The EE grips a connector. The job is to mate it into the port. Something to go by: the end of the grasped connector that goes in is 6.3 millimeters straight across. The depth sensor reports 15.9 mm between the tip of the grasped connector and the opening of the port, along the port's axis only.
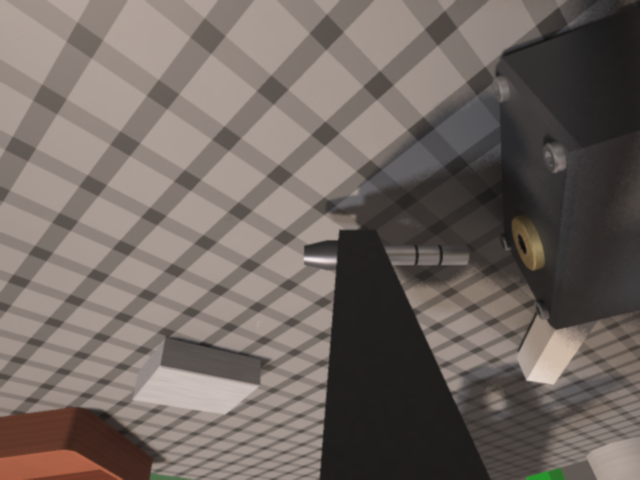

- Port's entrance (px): (522, 244)
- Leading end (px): (468, 254)
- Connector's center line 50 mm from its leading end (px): (310, 255)
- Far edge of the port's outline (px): (519, 244)
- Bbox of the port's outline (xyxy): [518, 233, 526, 254]
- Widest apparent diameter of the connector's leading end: 14 px
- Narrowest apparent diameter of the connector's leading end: 5 px
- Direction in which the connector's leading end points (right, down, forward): [1.00, 0.00, 0.00]
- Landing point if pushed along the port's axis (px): (519, 240)
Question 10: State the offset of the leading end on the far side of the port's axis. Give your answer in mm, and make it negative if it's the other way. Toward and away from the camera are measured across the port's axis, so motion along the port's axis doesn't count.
1.6
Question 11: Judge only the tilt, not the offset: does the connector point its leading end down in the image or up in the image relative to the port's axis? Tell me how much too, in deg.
Down, 15.4°
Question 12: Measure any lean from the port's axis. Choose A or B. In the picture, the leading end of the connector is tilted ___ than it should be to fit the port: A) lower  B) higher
A
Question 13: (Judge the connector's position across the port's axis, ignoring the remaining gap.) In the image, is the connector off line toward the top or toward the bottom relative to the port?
Toward the top
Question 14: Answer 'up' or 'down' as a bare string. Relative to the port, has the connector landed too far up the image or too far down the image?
up
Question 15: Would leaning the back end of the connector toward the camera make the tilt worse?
Yes
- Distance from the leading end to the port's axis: 2.0 mm
